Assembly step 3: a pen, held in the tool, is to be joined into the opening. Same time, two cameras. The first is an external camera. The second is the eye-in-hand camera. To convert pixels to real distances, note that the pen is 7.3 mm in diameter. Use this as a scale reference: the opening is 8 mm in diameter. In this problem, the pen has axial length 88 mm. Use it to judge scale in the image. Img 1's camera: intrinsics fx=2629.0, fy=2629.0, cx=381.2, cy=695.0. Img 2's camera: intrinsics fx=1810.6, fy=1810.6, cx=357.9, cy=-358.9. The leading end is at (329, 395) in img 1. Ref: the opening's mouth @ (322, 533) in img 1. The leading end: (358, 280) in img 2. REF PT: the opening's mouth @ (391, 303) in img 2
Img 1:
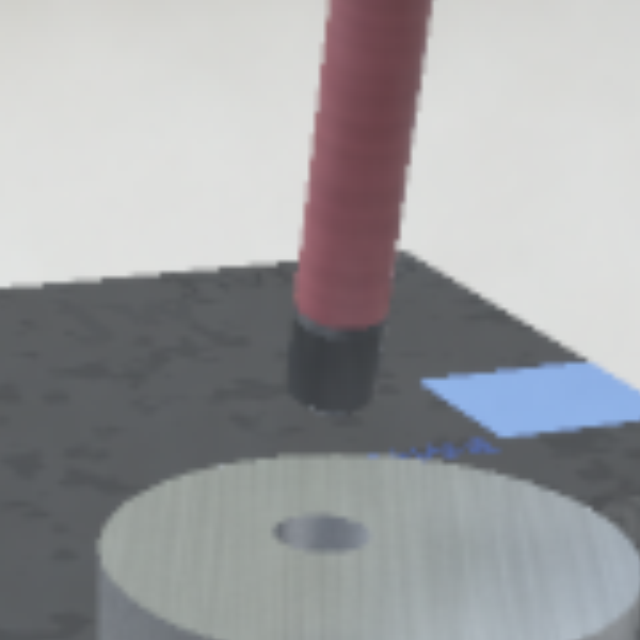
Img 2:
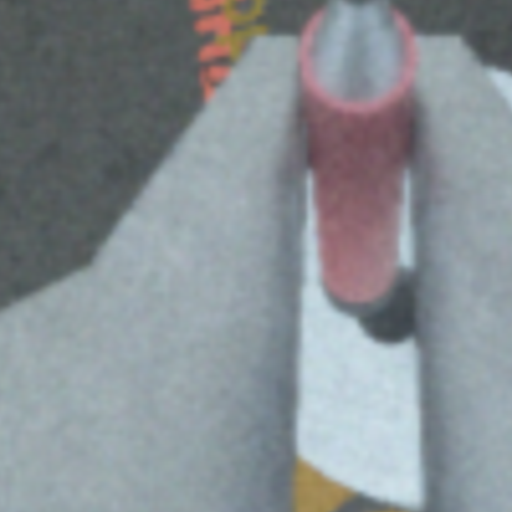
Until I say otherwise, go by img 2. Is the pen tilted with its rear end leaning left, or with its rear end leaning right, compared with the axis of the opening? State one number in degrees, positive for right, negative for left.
+16
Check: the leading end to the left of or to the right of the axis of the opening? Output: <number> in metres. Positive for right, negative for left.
0.000
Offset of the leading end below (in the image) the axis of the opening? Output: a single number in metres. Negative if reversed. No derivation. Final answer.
0.000
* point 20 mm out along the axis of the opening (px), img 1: (334, 294)
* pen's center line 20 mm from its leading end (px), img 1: (358, 174)
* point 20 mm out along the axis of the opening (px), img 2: (334, 262)
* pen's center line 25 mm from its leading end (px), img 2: (358, 221)
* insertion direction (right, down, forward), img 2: [0.28, 0.49, 0.83]
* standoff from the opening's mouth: 0.012 m
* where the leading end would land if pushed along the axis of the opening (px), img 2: (390, 303)
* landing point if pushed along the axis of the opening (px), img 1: (322, 532)
